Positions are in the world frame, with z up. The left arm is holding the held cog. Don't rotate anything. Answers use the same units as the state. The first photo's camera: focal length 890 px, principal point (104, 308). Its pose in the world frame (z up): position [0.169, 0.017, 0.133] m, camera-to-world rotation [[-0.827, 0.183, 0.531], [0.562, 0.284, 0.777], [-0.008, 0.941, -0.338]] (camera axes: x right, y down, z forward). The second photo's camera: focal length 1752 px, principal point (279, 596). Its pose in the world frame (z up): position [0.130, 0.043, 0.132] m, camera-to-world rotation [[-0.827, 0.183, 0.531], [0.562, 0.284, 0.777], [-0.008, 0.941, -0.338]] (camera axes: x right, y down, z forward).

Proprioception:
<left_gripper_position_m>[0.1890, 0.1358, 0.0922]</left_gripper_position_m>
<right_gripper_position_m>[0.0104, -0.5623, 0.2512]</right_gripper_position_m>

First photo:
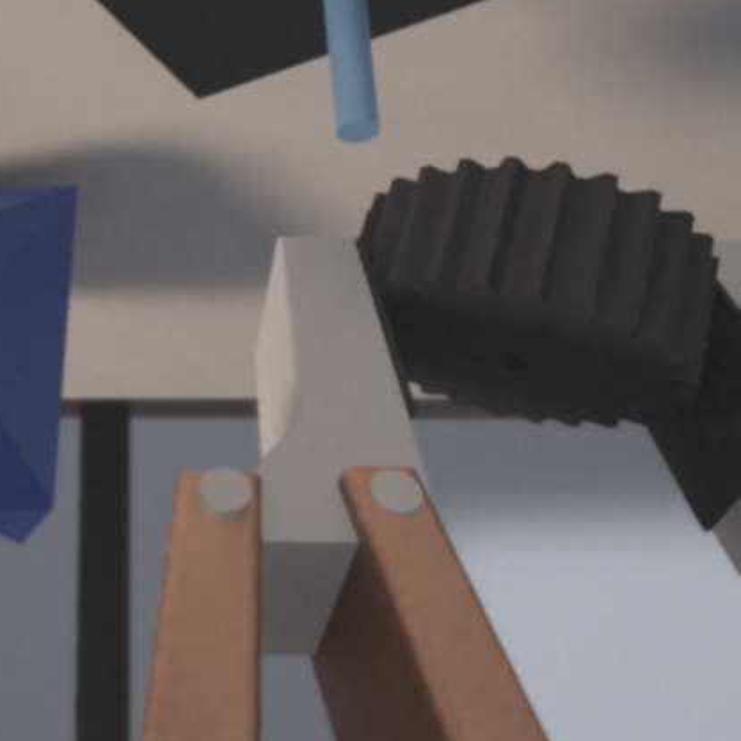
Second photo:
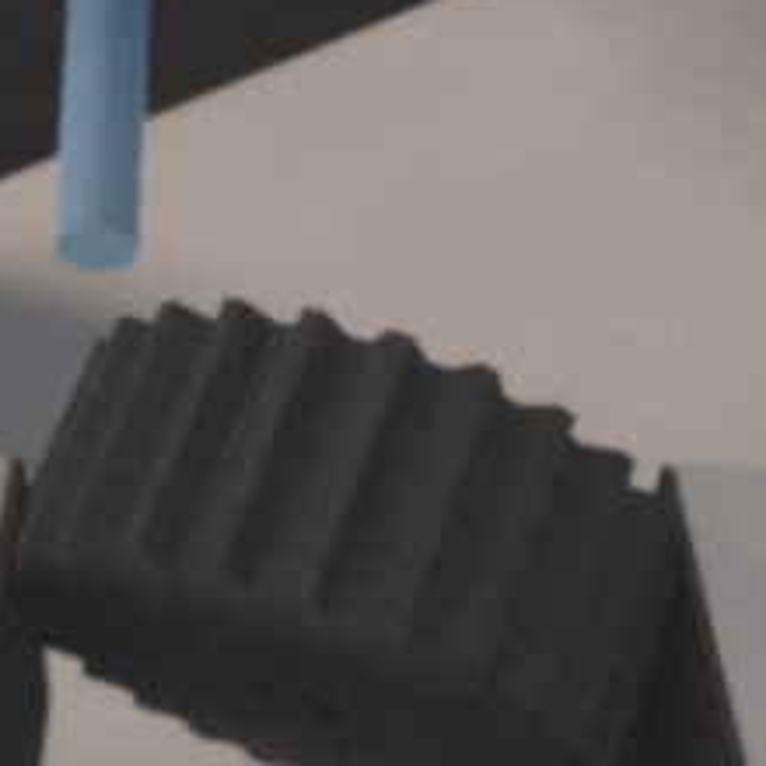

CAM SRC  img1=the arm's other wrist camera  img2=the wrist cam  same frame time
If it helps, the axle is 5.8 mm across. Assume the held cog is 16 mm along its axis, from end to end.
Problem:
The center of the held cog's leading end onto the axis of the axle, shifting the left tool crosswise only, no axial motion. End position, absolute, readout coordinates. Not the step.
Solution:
[0.2062, 0.1264, 0.0922]
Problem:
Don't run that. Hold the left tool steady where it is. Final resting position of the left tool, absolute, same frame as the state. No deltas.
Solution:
[0.1890, 0.1358, 0.0922]
